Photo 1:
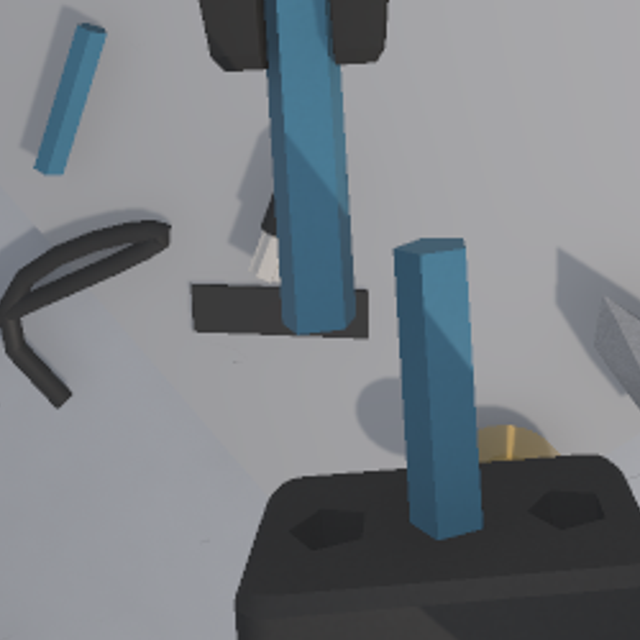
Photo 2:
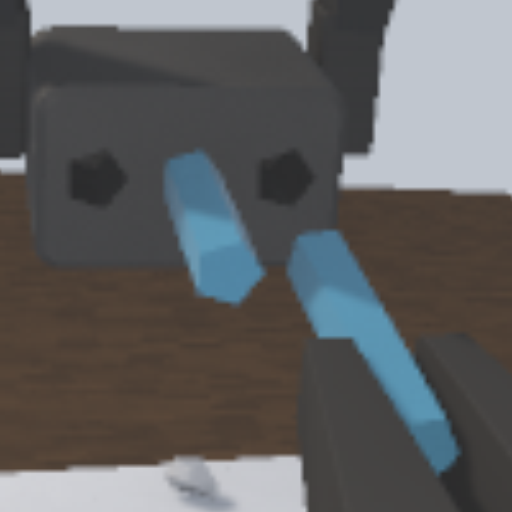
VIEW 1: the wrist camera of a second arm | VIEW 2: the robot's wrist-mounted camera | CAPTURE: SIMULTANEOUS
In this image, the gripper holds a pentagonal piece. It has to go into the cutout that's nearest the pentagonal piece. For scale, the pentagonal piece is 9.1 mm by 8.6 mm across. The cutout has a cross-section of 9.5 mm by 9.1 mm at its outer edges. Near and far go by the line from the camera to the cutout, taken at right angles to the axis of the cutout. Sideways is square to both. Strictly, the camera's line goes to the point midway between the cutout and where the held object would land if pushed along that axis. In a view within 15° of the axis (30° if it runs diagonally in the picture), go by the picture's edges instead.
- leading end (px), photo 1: (320, 322)
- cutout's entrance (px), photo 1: (329, 527)
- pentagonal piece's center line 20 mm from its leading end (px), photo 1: (309, 159)
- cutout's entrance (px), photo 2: (284, 178)
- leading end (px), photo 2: (318, 257)
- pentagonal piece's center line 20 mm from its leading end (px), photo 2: (354, 325)
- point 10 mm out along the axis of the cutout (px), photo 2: (298, 204)
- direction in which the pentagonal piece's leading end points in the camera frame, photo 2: [0.01, -0.35, 0.94]
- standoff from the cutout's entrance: 24 mm
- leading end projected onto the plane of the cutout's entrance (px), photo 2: (282, 191)
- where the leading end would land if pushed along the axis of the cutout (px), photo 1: (332, 518)
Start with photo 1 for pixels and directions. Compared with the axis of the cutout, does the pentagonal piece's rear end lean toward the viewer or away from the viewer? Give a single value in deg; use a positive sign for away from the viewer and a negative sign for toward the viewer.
0
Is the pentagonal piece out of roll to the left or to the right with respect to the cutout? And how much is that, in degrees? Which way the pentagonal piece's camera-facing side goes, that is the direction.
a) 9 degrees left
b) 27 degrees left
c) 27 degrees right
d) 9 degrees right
a
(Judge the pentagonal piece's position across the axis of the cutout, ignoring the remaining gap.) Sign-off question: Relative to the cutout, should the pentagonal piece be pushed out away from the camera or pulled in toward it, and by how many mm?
In toward the camera, 2 mm
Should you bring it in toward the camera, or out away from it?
In toward the camera
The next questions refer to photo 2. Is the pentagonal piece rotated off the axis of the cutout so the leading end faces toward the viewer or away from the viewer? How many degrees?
0 degrees
